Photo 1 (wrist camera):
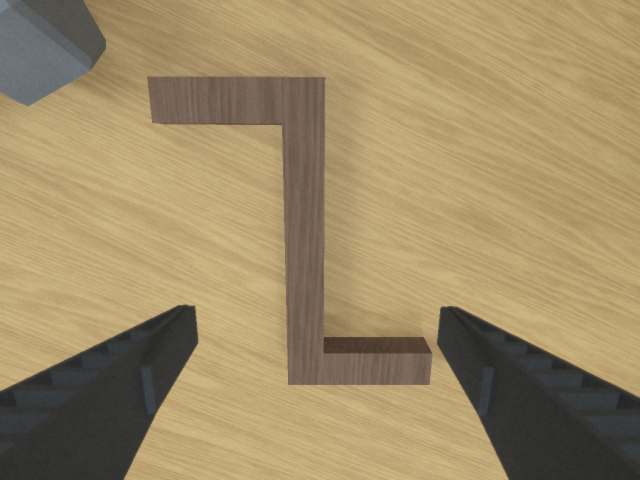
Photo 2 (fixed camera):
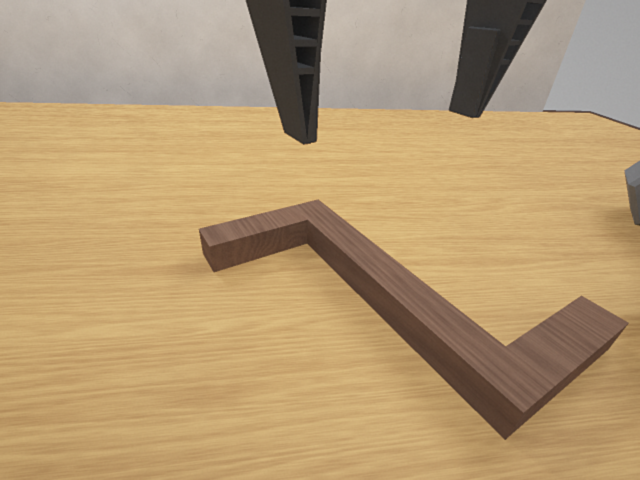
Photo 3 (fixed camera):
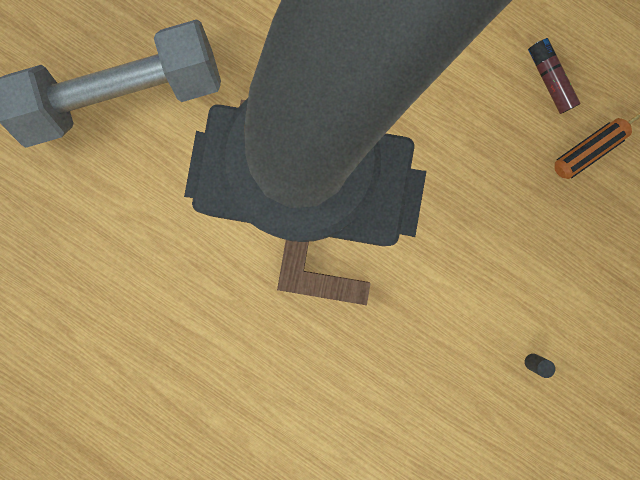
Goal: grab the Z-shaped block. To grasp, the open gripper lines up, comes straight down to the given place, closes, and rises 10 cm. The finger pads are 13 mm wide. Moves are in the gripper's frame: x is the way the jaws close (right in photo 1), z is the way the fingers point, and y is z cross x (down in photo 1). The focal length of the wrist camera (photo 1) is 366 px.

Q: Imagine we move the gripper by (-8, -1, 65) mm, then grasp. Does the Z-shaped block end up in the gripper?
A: No

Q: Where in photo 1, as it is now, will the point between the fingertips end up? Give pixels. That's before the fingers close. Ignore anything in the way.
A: (301, 258)
